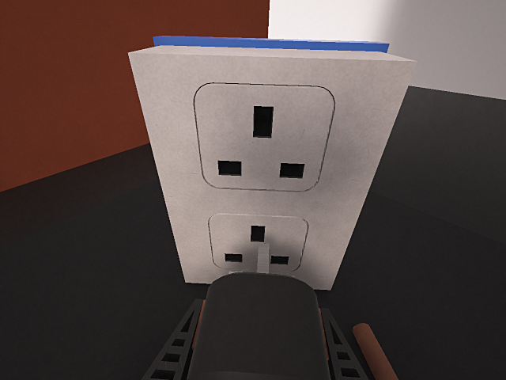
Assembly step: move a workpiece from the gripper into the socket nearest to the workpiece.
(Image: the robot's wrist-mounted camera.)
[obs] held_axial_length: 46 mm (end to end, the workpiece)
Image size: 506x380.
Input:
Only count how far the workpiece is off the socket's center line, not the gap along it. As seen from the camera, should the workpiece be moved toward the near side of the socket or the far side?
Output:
far

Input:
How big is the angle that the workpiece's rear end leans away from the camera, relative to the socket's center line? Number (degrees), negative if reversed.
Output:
0

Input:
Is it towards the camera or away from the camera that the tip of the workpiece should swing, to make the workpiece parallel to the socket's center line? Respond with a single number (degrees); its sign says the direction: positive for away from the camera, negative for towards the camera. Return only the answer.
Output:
0

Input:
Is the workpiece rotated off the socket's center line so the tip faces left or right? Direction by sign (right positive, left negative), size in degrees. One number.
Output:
1

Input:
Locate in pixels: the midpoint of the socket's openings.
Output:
[257, 245]

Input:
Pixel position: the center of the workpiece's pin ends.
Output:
[262, 261]

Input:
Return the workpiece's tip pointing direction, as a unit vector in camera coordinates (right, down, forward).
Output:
[0.06, -0.57, 0.82]

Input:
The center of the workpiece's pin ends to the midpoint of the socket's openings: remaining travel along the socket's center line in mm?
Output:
9.8 mm

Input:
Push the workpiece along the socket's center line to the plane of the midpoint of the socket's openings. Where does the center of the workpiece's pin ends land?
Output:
[262, 243]

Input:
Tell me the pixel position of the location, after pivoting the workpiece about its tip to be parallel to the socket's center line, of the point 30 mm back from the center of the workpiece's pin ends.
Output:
[261, 341]

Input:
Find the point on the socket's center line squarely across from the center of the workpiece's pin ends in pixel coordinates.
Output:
[256, 263]
